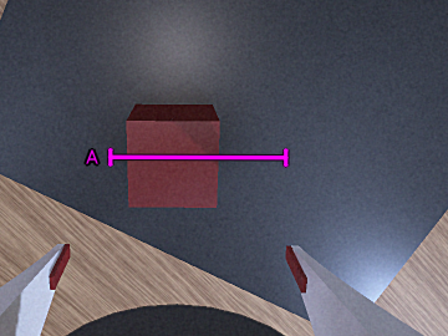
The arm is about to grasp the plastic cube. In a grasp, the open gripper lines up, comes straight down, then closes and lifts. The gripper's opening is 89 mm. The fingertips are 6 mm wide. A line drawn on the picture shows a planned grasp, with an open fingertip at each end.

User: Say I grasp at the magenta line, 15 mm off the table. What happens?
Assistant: It's held firmly, and lifts cleanly.
